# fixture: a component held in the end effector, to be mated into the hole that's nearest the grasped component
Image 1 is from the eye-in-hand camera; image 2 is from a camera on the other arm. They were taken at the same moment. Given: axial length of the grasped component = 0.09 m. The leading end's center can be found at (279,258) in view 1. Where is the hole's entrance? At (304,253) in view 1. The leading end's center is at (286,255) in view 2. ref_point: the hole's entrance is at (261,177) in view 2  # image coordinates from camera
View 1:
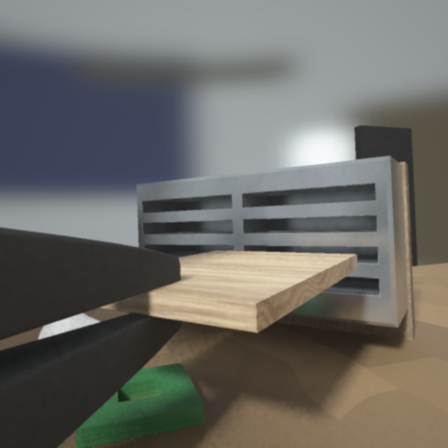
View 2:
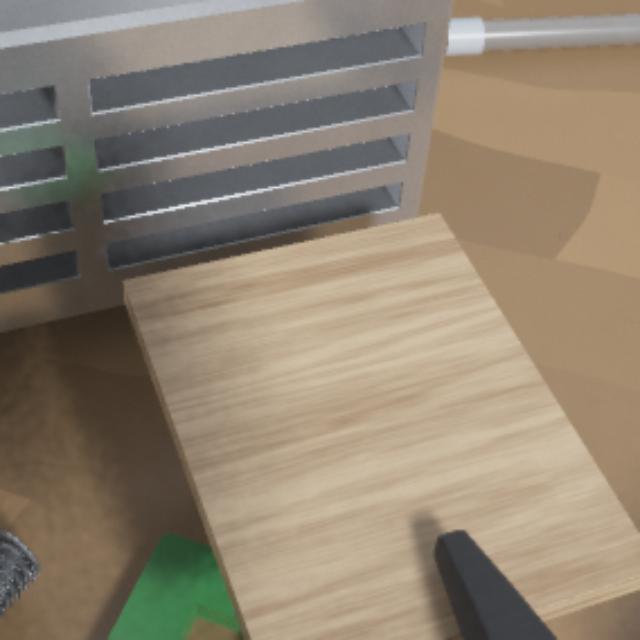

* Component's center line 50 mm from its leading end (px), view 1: (220,276)
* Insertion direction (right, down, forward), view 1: [0.54, 0.00, 0.84]
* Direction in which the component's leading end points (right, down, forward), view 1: [0.54, -0.02, 0.84]
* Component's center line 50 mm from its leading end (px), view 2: (378,443)
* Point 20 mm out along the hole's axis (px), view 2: (291,237)
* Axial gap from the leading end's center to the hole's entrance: 24.7 mm
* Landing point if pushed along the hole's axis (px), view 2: (249,179)
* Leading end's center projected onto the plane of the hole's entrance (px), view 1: (298,253)

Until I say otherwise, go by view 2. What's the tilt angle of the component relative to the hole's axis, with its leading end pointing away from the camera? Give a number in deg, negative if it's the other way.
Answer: -1

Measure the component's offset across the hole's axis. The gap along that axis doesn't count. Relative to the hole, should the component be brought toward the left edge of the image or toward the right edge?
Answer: It should be brought toward the right edge.

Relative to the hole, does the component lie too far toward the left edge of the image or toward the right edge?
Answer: It lies too far toward the left edge.

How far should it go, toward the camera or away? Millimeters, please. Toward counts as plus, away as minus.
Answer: -1.0 mm

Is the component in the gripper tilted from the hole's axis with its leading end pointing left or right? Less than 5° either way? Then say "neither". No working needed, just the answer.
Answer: neither

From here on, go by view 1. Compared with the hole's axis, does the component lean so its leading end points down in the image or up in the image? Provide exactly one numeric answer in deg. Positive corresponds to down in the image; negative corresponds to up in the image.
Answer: -1

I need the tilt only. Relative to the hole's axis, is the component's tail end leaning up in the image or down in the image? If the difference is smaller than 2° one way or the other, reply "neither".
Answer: neither
